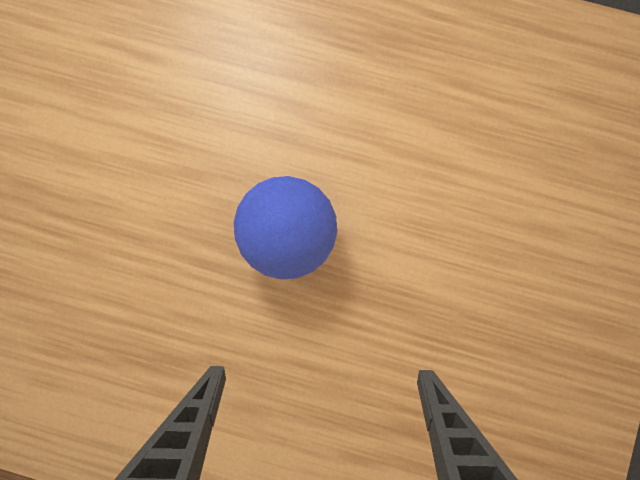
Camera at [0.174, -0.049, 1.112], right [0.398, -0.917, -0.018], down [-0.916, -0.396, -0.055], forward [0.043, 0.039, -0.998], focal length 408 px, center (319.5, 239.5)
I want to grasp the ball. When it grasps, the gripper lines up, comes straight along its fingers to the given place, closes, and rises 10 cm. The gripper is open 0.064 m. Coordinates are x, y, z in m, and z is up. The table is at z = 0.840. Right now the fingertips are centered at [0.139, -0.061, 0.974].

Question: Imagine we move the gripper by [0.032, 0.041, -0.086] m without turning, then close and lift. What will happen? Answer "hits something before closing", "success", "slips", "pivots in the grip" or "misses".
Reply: slips

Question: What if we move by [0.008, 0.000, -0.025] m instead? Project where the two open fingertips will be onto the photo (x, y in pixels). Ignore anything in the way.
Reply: [249, 337] and [410, 340]

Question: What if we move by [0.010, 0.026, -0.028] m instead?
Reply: [193, 304] and [351, 306]

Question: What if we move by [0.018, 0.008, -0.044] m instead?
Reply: [249, 301] and [394, 303]

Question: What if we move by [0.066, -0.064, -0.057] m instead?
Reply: [434, 265] and [570, 267]

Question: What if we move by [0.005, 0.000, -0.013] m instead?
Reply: [240, 349] and [415, 352]

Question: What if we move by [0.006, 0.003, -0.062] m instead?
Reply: [255, 323] and [387, 326]
